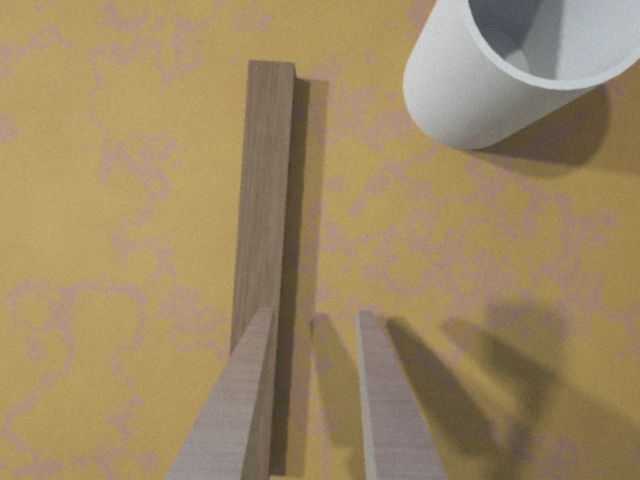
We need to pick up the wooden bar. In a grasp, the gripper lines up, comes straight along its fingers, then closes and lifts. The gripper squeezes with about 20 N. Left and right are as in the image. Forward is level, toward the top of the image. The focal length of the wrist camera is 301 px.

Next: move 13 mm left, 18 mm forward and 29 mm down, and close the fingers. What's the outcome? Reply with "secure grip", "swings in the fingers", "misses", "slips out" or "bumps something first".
bumps something first
